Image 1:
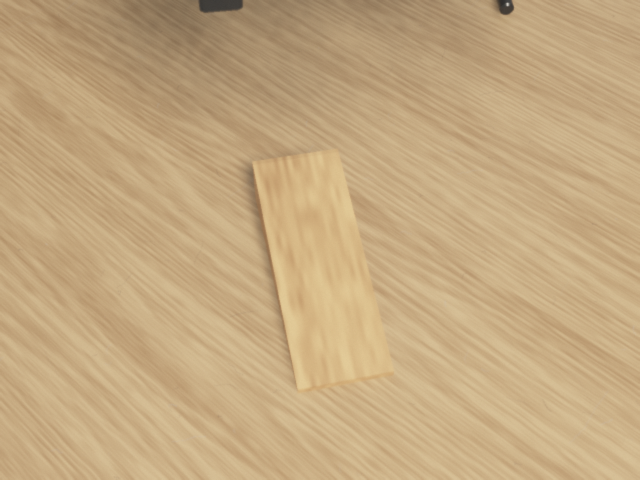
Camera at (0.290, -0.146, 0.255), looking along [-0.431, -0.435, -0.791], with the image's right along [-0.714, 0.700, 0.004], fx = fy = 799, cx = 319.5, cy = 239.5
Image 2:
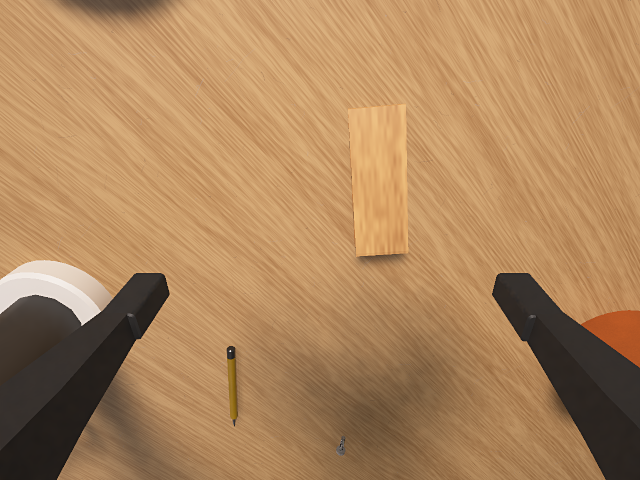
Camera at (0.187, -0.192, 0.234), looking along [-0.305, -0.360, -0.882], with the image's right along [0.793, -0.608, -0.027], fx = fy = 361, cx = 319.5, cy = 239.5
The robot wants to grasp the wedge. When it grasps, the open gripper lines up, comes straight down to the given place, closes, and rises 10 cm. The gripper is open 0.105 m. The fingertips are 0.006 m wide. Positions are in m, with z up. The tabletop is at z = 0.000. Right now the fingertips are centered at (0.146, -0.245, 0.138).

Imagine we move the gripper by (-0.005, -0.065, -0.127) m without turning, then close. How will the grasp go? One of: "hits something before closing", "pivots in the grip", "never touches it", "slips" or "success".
success
